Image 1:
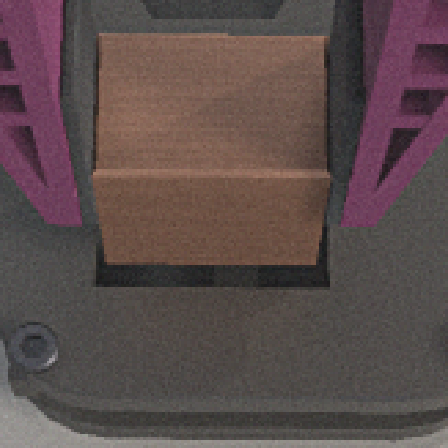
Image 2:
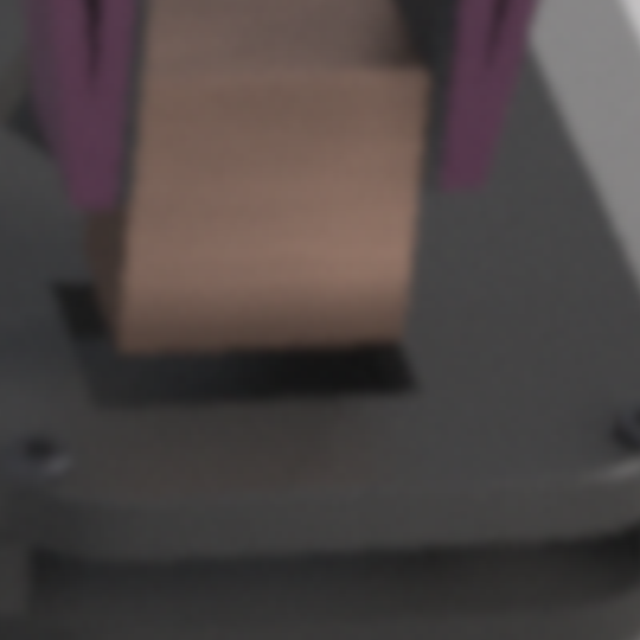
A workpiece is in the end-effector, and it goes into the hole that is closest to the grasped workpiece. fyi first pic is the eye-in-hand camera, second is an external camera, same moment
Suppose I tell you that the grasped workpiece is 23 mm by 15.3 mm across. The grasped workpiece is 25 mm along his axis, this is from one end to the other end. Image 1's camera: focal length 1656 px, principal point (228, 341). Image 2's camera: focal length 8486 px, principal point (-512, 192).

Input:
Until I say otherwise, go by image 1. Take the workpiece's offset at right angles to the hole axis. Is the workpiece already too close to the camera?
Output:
Yes
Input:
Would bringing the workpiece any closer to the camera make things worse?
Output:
Yes
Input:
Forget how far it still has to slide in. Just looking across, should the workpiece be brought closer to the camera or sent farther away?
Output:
farther away
